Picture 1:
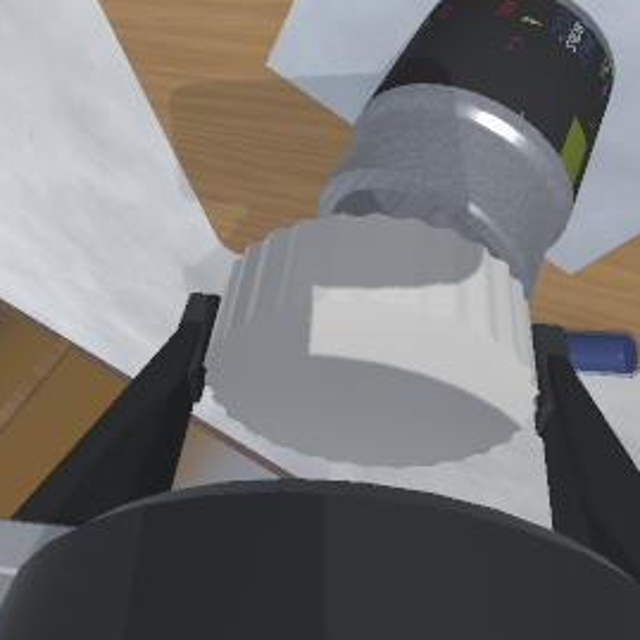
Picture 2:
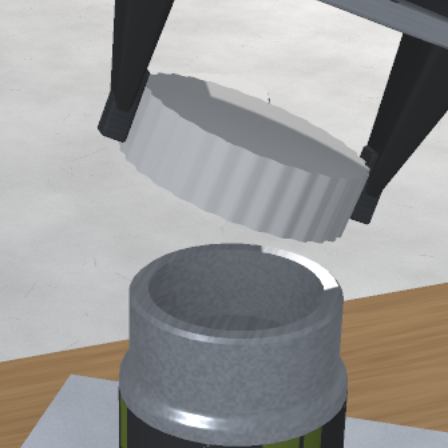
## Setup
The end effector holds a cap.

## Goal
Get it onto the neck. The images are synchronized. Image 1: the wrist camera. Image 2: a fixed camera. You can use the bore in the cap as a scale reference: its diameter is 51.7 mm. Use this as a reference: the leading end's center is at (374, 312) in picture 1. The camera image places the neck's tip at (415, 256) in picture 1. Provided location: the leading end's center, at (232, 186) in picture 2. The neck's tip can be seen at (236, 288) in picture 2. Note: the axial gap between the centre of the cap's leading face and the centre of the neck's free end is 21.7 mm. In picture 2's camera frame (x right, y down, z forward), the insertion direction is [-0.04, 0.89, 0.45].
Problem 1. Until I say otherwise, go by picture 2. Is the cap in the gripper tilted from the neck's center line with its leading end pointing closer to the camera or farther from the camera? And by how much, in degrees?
closer, 8 degrees
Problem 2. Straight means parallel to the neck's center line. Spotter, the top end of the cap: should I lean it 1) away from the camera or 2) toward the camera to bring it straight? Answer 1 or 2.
2
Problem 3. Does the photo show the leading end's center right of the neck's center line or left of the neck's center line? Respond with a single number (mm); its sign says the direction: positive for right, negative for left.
-1.9
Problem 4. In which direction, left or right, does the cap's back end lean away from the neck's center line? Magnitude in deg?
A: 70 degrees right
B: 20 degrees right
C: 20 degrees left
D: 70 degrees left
B
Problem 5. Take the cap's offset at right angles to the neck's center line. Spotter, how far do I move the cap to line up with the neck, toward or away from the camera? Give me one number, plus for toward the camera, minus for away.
+10.6 mm
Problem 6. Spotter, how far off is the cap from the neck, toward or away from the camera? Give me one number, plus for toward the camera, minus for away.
-10.6 mm
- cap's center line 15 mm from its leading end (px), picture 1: (368, 388)
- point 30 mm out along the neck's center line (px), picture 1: (354, 376)
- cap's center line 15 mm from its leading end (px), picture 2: (256, 129)
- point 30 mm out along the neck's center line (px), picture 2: (240, 172)
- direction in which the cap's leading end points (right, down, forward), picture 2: [-0.38, 0.87, 0.30]
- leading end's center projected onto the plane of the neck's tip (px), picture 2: (229, 267)
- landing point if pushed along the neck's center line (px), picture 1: (418, 227)
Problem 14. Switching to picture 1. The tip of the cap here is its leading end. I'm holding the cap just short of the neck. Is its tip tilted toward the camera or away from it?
Away from the camera.
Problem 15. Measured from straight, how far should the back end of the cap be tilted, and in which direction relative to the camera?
8°, away from the camera
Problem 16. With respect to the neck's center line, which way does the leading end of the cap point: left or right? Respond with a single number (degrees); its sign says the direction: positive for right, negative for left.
-20
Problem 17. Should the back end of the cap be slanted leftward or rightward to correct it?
It should be slanted leftward.
